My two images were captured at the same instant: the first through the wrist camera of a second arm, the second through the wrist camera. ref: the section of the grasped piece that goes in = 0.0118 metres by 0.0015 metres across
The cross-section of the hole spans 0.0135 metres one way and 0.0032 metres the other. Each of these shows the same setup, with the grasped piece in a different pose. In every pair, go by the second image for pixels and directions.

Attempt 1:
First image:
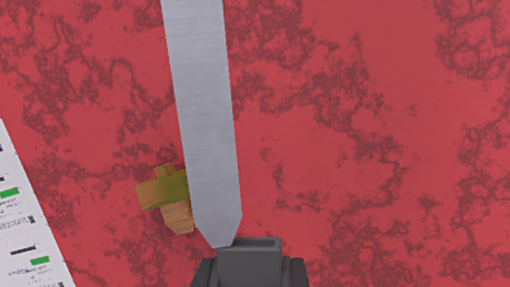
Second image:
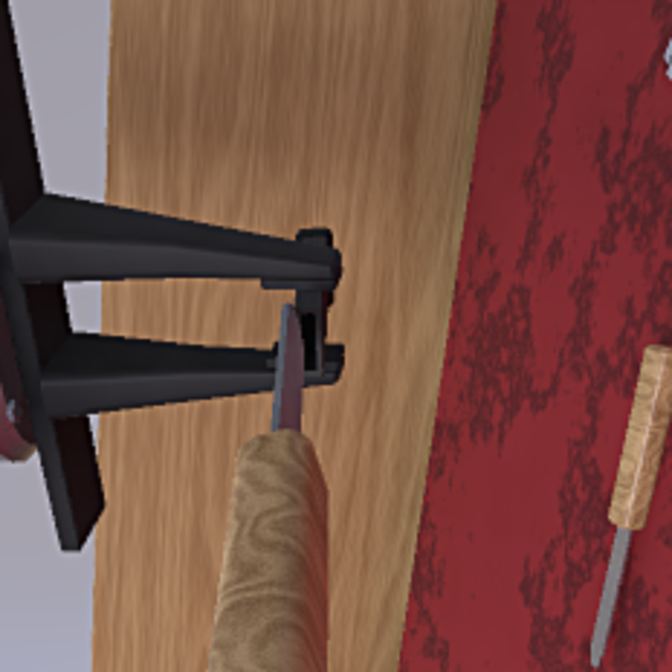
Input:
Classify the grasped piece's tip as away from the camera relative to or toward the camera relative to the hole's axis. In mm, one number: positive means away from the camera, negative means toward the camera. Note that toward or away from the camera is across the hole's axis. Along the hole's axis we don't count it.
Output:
-6.3

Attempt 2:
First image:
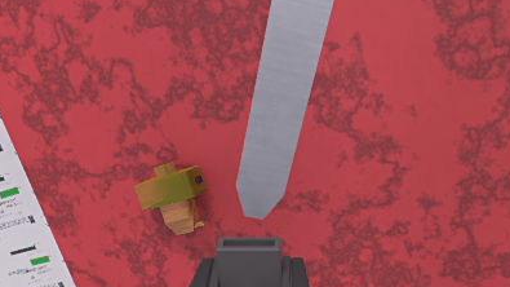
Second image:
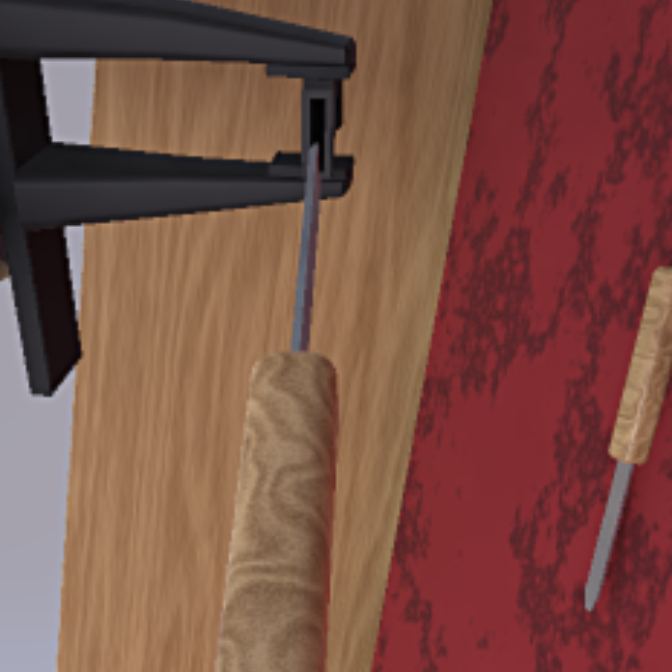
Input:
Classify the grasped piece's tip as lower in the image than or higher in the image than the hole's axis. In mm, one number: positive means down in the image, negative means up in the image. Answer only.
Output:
1.7
